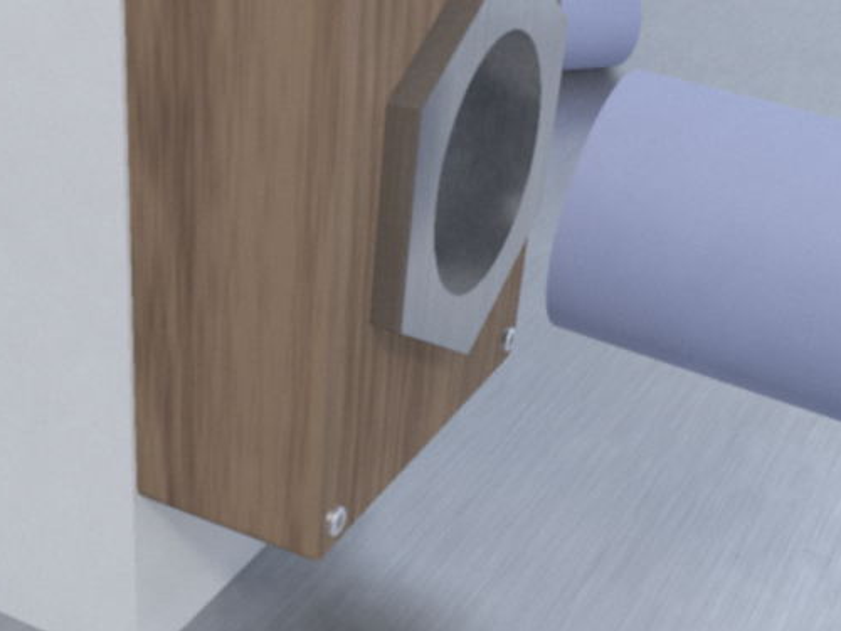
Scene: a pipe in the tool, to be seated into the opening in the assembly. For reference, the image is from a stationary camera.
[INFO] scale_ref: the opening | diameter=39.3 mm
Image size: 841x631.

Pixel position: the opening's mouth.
(490, 166)
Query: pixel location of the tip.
(598, 200)
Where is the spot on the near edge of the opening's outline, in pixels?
(444, 154)
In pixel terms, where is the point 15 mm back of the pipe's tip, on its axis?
(702, 231)
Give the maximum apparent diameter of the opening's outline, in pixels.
273 px
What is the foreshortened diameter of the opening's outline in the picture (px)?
87 px
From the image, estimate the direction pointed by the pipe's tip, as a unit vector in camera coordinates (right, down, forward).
[-0.87, -0.33, 0.37]
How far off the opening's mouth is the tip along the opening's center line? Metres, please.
0.0170 m
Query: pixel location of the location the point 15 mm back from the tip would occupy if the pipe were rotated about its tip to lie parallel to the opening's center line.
(704, 225)
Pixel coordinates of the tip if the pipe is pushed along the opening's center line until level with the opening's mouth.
(486, 175)
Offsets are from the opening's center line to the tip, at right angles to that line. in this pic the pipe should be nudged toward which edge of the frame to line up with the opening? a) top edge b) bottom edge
a
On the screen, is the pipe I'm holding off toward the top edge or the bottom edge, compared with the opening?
bottom
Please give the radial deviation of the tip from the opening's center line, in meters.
0.0015 m
